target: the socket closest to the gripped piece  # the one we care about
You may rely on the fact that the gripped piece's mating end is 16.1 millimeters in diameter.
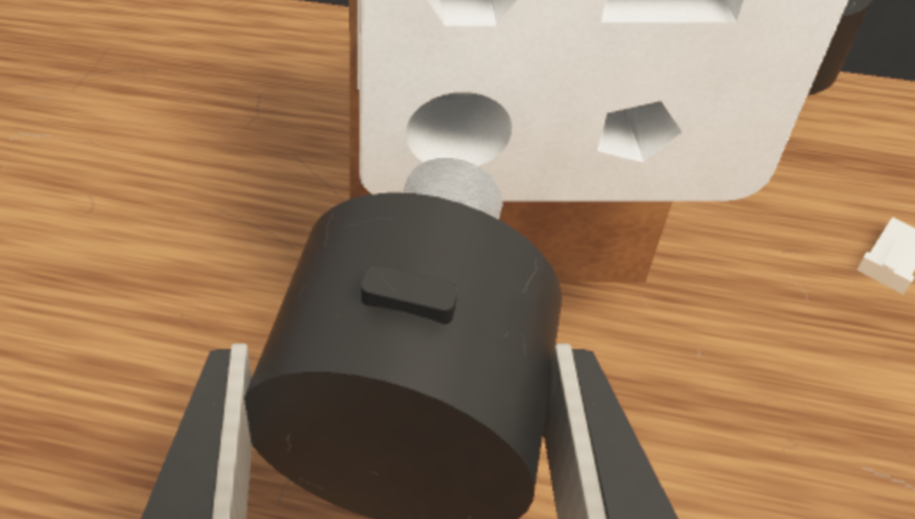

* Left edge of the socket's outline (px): [405, 138]
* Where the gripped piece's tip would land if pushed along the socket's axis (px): [449, 144]
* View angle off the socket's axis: 44 deg
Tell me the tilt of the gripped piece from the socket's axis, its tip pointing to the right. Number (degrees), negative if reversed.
16
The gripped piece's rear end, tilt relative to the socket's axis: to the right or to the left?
Left
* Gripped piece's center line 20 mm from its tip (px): [428, 287]
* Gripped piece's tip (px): [454, 190]
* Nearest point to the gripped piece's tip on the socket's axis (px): [464, 177]
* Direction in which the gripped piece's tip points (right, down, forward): [0.27, -0.66, 0.70]
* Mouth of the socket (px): [458, 132]
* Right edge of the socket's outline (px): [512, 126]
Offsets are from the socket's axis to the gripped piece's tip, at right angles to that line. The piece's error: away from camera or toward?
Away from the camera.
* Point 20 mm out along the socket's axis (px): [469, 220]
